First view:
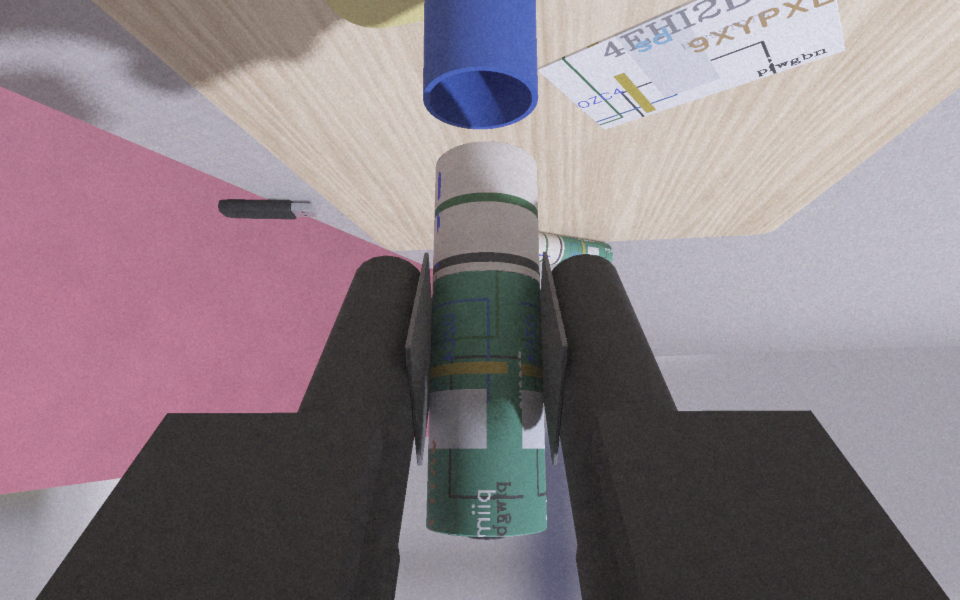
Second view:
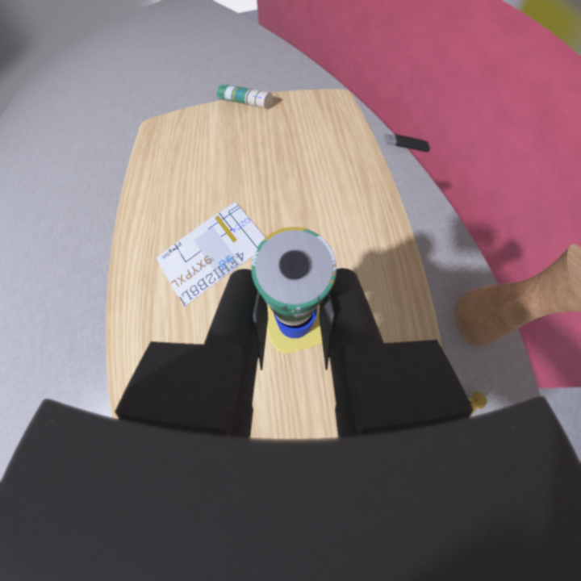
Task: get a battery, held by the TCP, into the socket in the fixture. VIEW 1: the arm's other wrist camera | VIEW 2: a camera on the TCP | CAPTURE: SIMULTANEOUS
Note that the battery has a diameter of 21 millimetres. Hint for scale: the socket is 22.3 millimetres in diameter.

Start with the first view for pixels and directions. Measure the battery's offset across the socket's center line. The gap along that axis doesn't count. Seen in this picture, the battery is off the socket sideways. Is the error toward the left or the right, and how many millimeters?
Toward the right, 1.1 mm
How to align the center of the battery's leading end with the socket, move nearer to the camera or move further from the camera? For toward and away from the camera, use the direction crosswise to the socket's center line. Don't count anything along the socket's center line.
Further
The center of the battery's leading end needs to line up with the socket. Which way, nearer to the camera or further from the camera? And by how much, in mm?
Further, 1.0 mm
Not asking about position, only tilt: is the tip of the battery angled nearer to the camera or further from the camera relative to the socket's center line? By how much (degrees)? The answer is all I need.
Further, 5°
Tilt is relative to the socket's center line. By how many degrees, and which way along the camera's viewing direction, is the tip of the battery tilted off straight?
5° away from the camera
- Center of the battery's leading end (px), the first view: [486, 167]
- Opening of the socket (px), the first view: [480, 101]
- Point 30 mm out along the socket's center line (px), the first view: [481, 235]
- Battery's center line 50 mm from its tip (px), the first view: [486, 411]
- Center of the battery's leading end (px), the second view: [293, 304]
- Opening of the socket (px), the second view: [295, 308]
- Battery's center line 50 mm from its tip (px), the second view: [293, 283]
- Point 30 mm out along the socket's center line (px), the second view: [295, 295]
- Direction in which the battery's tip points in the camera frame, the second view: [0.01, 0.19, 0.98]
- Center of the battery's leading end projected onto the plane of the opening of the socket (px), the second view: [293, 310]
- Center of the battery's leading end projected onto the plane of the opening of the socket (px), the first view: [485, 98]
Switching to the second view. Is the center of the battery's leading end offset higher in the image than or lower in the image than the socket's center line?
Lower
